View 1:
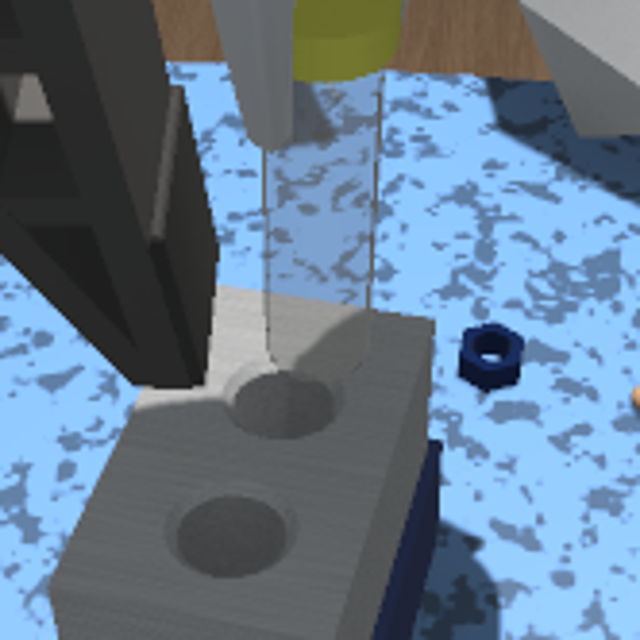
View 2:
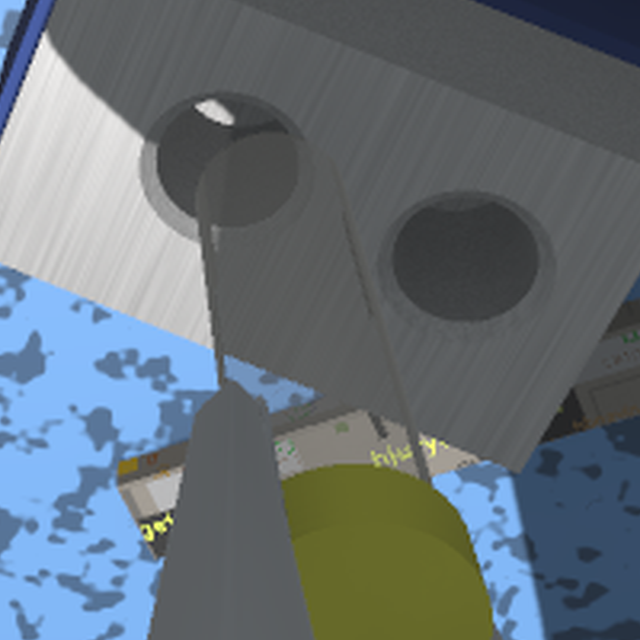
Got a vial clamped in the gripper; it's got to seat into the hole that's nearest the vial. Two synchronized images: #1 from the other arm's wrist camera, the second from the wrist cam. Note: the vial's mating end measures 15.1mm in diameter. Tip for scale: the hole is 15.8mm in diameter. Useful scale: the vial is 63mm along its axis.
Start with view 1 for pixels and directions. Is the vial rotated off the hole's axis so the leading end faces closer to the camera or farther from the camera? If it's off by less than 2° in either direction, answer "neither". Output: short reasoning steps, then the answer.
If it were straight, the vial would be seen about 49° from end-on
It's seen about 41° from end-on
Its back end leans 49 - 41 = 8° closer to the camera, so its leading end points farther from the camera
Answer: farther
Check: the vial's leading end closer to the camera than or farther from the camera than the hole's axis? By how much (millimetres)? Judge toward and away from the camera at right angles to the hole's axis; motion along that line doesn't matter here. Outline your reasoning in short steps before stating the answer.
View 1: leading end at (317,346), hole at (283,396)
View 2: leading end at (269,195), hole at (226,171)
Let g be the gap along the axis, d the offset away from view 1's camera, and s the offset to the right in view 1
s ≈ 5.2 mm
In view 1 it looks 7.1 mm out along the axis: 0.74 g + 0.67 d - 0.01 s = 7.1
In view 2 it looks 4.6 mm across the axis (right is positive): -1.0 d - 0.02 s = 4.6
Solving: g = 13.9 mm, d = -4.7 mm
Answer: closer, 4.7 mm
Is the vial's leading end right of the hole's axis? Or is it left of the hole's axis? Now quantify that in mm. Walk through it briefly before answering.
Leading end at (317,346), hole at (283,396)
Gap along the axis ≈ 14.1 mm
Pushed straight in, it lands at (317,417)
Its miss has a component of 34.3 px right
Scale that way ≈ 6.55 px/mm
Offset = 34.3 / 6.55 = 5.2 mm
Answer: right, 5.2 mm
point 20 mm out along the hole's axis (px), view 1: (281,295)
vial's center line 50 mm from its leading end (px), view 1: (323,80)
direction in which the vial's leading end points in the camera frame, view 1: [-0.07, 0.57, 0.82]
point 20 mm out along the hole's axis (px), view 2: (212,262)
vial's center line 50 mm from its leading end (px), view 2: (334,507)
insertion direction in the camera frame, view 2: [0.17, -0.38, 0.91]
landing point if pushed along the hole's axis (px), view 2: (275,135)
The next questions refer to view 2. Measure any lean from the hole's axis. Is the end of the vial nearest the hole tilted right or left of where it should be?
left
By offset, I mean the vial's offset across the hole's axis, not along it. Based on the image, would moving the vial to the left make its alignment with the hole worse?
No
